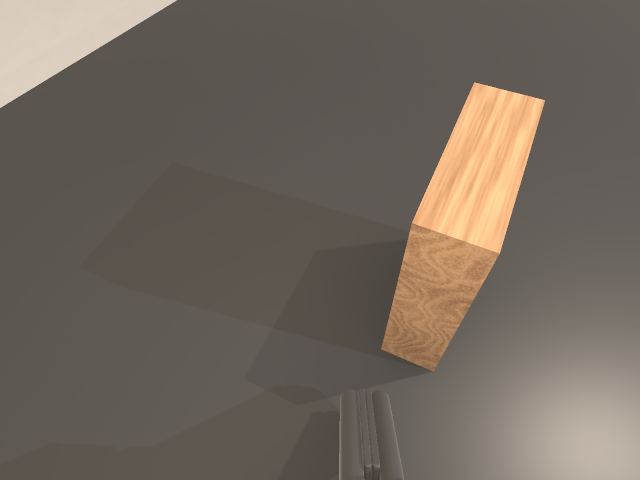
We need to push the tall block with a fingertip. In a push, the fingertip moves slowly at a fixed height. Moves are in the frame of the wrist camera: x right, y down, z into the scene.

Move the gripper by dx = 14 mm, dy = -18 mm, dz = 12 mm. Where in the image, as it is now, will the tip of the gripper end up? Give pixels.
(409, 340)

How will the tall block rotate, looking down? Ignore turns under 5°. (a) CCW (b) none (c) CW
b

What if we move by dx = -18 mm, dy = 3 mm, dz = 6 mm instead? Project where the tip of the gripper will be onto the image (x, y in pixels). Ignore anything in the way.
(295, 420)

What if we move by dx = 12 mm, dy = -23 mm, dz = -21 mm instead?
(429, 351)

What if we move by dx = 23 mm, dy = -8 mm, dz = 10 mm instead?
(443, 375)
